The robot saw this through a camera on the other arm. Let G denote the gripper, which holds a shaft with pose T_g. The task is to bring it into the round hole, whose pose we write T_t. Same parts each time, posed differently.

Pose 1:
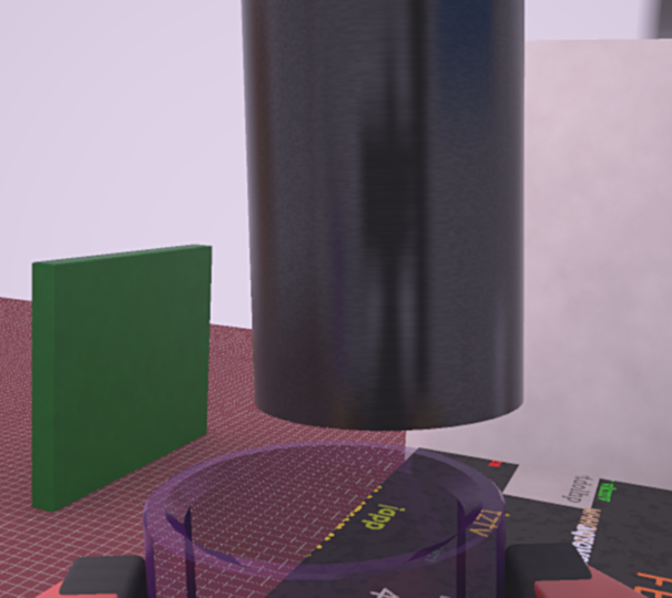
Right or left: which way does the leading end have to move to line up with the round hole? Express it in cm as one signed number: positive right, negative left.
-0.75
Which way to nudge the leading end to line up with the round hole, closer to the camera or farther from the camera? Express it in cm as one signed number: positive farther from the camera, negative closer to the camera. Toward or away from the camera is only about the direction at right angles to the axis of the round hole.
-0.53
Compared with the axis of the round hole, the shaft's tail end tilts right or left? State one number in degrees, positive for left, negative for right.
0.0
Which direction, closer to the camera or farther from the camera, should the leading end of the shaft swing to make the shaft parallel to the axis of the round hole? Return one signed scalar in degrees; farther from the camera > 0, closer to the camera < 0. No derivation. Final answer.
1.7
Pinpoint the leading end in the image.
(387, 395)

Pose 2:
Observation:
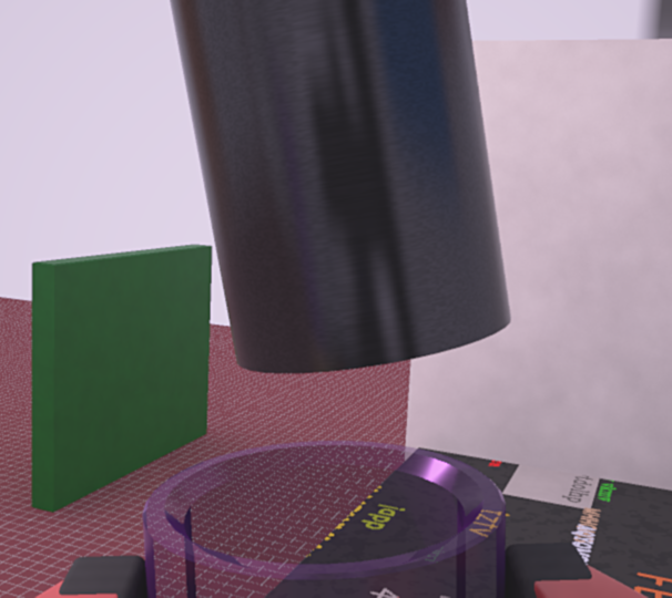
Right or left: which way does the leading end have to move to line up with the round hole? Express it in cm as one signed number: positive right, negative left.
-0.58
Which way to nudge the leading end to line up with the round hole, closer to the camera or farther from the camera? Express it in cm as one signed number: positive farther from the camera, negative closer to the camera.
-0.32
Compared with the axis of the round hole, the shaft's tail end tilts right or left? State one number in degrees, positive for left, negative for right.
8.1
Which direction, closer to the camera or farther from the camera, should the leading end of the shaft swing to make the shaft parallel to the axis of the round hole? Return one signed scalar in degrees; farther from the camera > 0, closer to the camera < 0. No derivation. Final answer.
0.4
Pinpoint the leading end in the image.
(372, 336)

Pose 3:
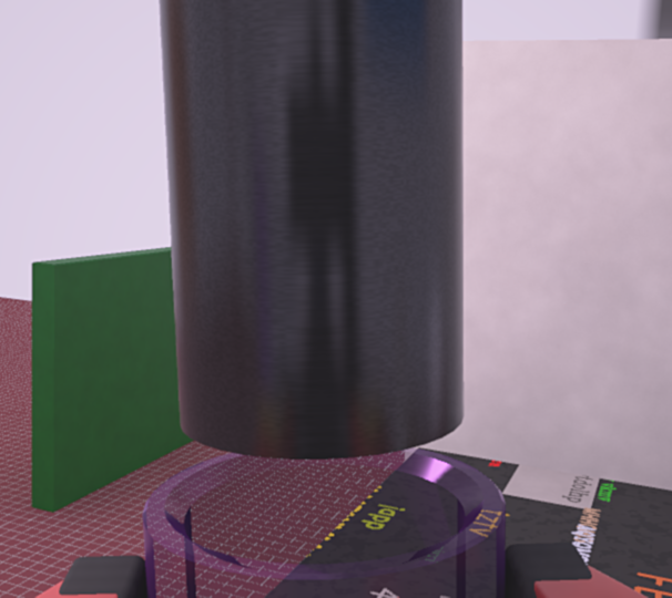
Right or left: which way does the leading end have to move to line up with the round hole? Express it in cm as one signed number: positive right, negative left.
0.00
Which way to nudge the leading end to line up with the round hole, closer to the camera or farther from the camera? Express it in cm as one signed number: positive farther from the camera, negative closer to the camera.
0.00
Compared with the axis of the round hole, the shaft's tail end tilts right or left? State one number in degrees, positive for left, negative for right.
0.0
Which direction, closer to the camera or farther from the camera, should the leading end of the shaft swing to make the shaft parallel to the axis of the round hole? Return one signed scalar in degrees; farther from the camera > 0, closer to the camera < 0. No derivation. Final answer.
0.0
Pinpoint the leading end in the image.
(322, 413)

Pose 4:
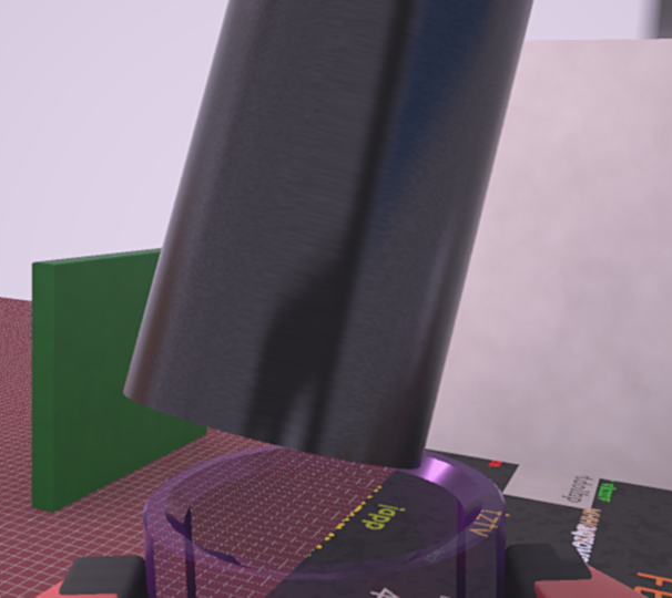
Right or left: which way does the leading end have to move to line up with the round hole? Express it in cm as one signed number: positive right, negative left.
0.52
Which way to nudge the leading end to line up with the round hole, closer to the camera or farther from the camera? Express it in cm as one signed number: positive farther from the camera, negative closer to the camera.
0.67
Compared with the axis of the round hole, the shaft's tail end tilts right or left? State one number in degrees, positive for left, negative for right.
-16.0
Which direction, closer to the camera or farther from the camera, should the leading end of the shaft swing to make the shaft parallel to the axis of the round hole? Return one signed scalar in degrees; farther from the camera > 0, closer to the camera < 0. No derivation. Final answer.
11.6
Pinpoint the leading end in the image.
(273, 427)
